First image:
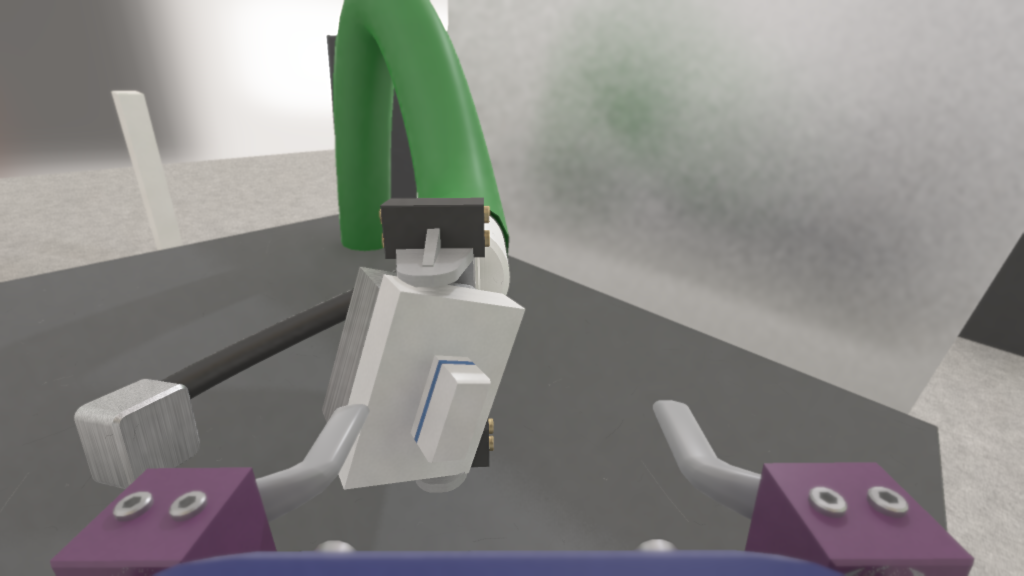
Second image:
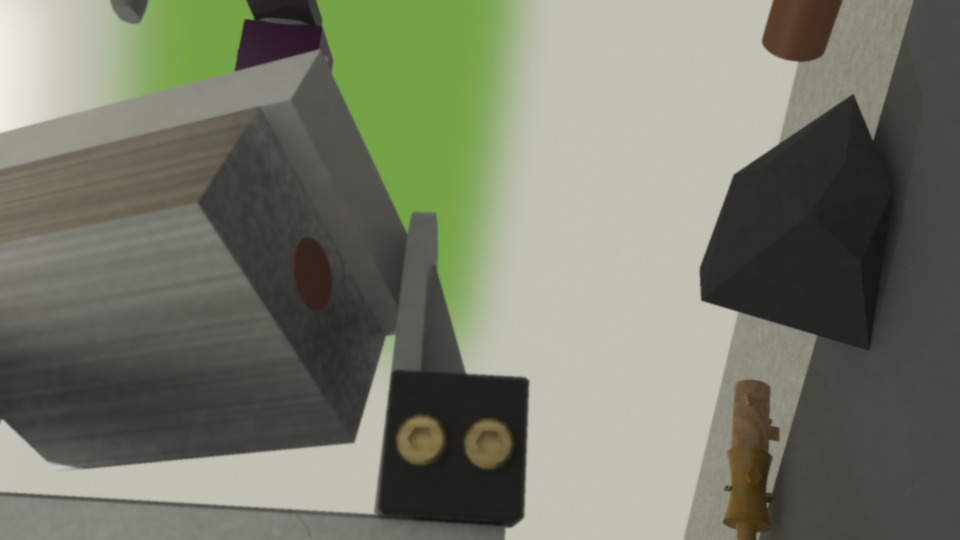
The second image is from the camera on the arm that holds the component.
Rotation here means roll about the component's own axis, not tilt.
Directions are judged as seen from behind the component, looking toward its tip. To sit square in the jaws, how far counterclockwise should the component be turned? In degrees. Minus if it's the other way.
-19.2
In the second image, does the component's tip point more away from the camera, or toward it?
Away
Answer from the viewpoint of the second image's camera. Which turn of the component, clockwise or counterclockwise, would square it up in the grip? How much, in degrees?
19.2° clockwise
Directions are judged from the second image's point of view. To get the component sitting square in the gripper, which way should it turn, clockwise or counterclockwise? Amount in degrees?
19.2° clockwise
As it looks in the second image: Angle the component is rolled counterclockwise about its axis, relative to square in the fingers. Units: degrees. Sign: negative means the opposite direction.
+19.2
